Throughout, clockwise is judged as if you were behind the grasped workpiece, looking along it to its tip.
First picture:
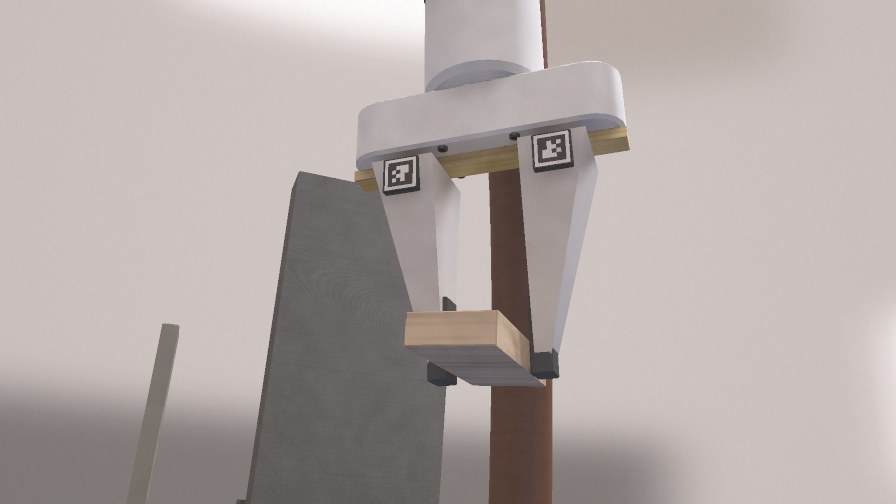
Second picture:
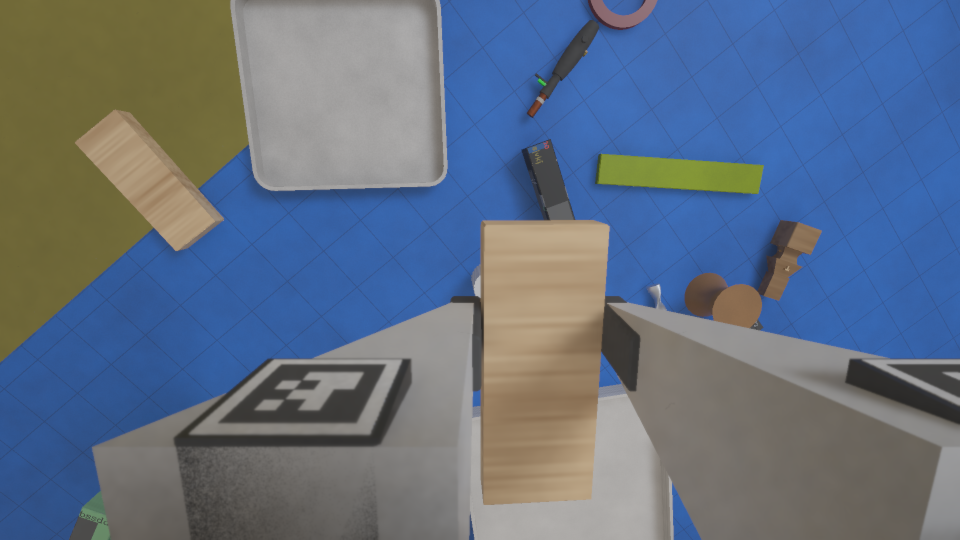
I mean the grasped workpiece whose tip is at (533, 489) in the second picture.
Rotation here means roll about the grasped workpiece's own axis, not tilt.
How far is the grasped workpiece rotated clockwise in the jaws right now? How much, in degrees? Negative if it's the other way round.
-4
